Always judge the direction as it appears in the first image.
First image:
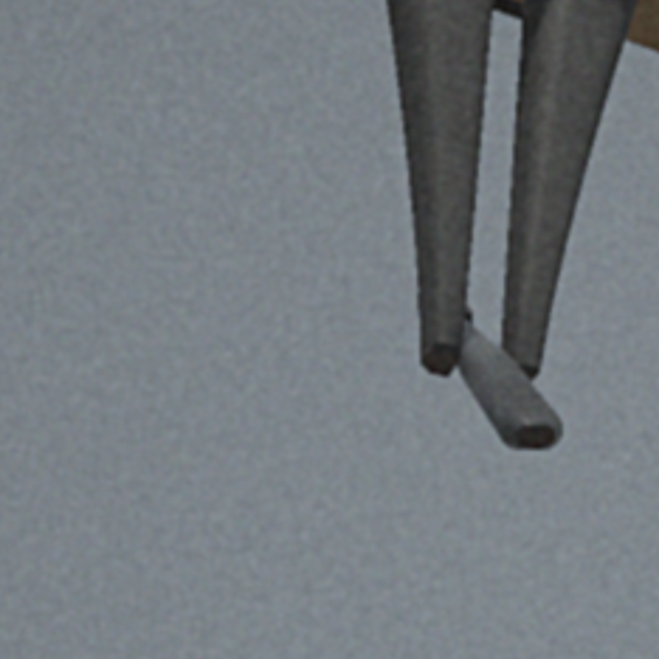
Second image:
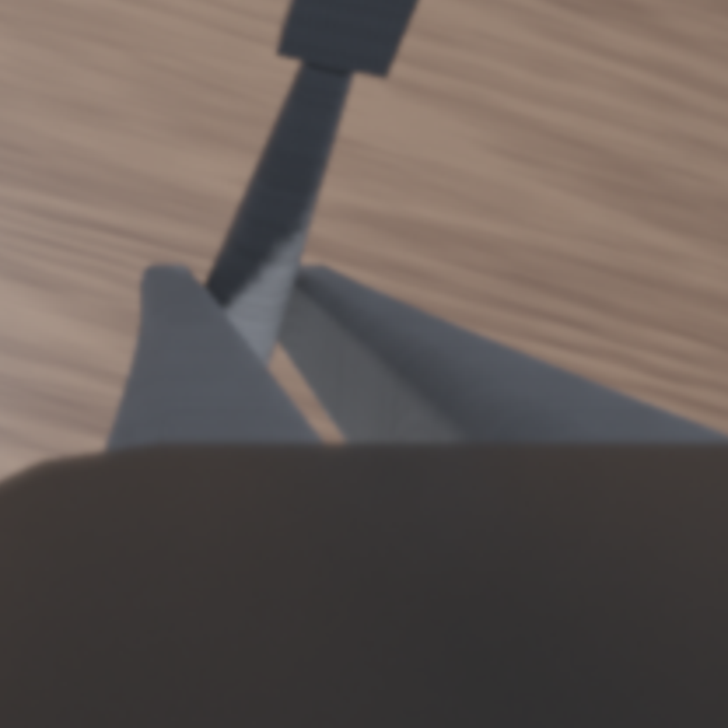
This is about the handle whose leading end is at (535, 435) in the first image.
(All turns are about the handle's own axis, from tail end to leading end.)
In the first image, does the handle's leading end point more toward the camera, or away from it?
Toward
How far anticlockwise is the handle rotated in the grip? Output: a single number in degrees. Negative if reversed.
14
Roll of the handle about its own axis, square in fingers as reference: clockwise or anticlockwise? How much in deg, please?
Anticlockwise, 14°
